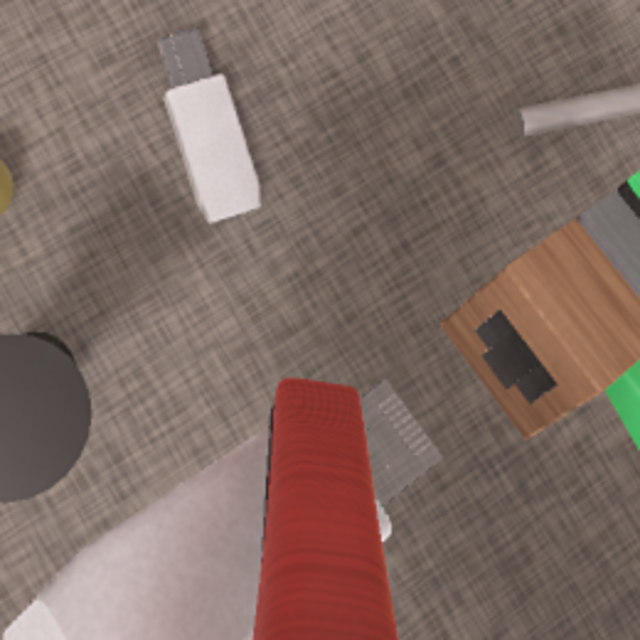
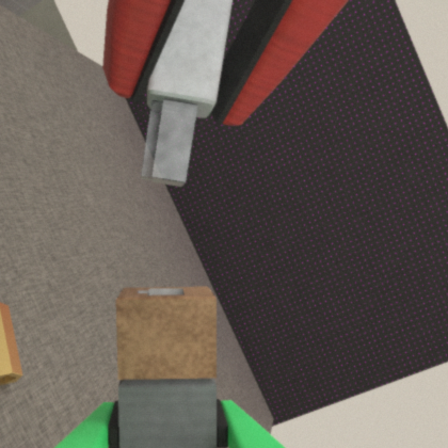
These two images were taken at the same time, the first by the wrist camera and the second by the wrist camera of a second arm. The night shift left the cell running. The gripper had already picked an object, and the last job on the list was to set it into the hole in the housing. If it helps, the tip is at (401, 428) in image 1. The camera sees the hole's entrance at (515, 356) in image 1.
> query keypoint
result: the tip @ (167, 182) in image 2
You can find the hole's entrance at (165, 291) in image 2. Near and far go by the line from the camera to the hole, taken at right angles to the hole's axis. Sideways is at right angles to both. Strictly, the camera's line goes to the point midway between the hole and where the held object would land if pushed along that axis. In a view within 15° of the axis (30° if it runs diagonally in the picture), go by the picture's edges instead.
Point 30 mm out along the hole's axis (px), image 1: (362, 475)
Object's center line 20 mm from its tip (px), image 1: (296, 507)
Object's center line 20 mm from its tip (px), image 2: (183, 80)
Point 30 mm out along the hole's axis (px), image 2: (163, 141)
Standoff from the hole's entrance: 22 mm
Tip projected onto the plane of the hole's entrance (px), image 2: (169, 290)
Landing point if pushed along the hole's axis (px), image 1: (510, 345)
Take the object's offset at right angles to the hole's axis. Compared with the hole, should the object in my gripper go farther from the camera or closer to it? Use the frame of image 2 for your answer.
It should go closer to the camera.
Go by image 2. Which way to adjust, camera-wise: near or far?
Near.
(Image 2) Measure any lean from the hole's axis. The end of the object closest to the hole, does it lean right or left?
It leans left.
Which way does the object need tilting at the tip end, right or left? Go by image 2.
Right
